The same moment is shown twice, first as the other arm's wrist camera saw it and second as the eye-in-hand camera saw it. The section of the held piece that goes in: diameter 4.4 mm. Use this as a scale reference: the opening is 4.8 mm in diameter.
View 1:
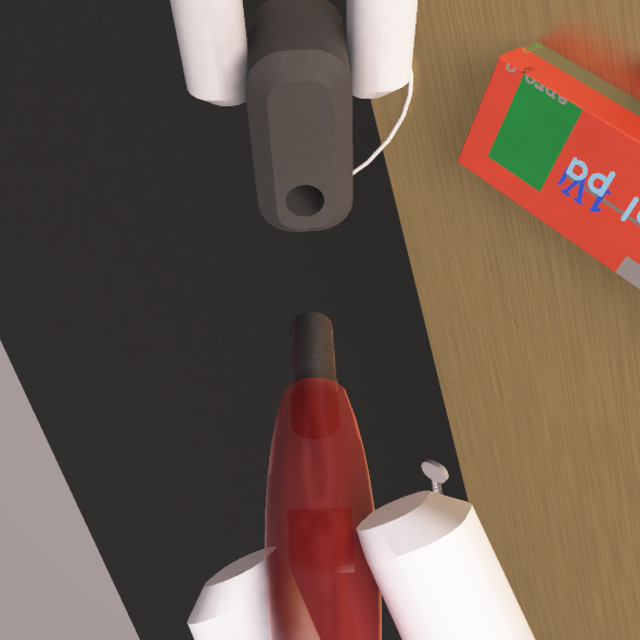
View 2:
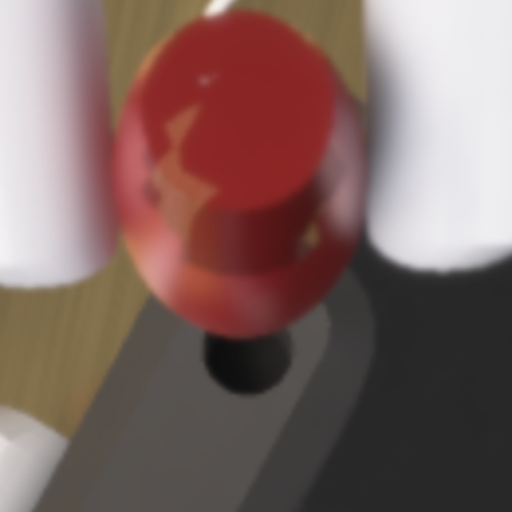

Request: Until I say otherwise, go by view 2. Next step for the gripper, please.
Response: It's lined up and straight, so slide it straight in.
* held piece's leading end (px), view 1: (310, 326)
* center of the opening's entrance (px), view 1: (305, 201)
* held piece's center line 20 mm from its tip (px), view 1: (319, 500)
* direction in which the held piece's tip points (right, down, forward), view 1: [-0.03, -0.69, 0.72]
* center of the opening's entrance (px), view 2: (247, 349)
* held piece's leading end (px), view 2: (245, 288)
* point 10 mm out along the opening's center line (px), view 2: (246, 323)
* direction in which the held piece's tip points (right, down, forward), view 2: [0.00, -0.10, 0.99]
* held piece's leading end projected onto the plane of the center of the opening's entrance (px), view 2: (247, 349)
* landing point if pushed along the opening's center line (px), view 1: (305, 201)
